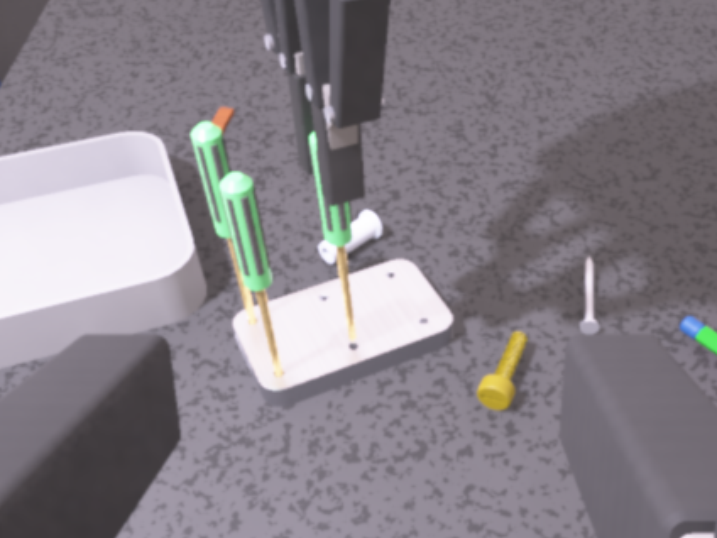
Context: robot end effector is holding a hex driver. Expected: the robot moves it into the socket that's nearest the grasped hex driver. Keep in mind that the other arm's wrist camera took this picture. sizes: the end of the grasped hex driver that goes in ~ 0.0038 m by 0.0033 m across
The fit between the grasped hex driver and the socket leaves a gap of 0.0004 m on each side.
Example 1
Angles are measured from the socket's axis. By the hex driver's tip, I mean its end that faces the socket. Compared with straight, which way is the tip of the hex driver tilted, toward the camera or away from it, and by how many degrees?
Away from the camera, 1.6°
